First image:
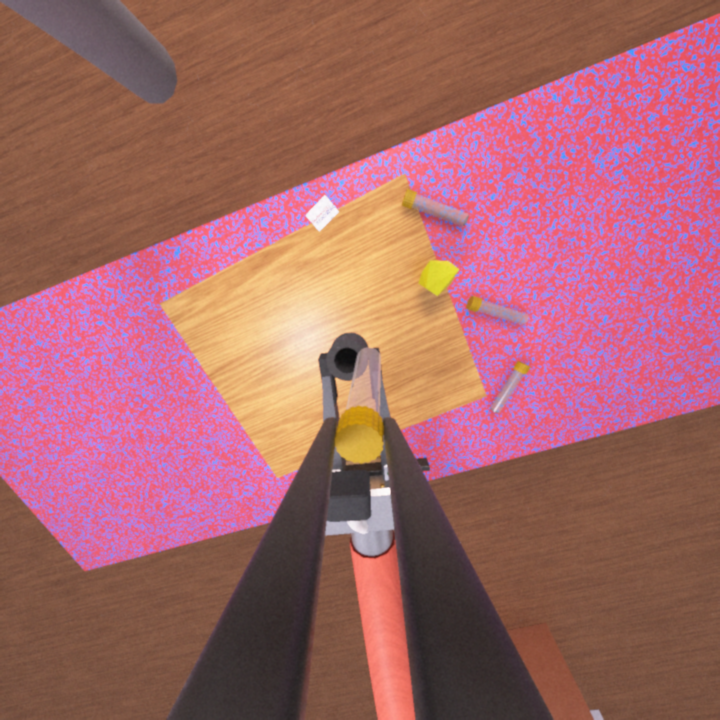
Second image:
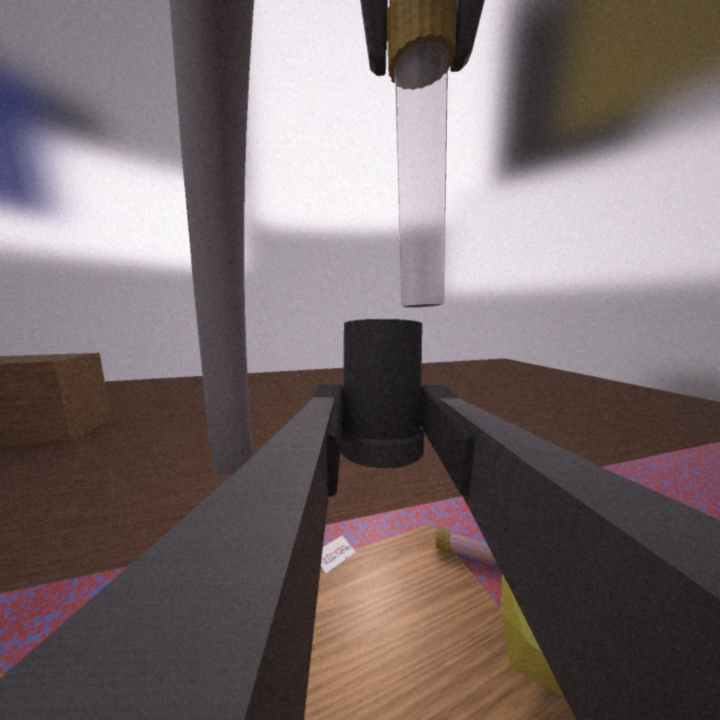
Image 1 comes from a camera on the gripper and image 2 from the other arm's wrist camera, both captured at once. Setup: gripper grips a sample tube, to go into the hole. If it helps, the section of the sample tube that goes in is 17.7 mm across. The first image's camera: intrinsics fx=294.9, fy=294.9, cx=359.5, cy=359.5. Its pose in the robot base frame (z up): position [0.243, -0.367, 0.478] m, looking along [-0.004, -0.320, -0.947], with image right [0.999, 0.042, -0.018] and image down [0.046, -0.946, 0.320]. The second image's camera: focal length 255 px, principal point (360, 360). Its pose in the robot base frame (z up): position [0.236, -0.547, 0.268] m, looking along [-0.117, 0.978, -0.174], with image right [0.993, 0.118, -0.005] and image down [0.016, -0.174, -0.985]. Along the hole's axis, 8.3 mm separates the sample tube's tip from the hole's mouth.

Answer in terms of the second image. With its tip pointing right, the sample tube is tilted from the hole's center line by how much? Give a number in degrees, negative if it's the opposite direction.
2
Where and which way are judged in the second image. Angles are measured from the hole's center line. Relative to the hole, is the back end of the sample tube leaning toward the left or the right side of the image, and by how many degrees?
Toward the left side, 2 degrees
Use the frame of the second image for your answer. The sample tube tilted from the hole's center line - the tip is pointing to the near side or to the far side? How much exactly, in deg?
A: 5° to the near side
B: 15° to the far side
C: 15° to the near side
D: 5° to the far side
B
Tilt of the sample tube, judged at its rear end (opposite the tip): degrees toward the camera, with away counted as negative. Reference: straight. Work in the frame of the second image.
15°
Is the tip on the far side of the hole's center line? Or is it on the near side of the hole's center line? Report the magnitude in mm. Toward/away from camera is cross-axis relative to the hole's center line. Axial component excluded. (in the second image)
Far side, 5 mm
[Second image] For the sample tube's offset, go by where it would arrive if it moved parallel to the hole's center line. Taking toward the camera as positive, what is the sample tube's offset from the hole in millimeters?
-5 mm
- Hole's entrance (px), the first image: (347, 360)
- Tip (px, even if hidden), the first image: (369, 358)
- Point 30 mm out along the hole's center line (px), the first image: (344, 368)
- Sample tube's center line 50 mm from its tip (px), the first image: (364, 392)
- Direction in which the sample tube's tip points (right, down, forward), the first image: [0.08, -0.41, 0.91]
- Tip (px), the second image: (422, 305)
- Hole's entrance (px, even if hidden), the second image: (382, 324)
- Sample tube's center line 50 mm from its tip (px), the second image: (421, 168)
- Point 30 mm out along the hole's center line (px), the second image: (383, 251)
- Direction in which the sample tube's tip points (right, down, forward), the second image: [0.07, 0.96, 0.27]
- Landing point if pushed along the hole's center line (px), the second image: (421, 325)
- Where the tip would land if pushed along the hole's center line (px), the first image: (368, 356)
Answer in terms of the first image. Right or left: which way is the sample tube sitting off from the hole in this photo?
right
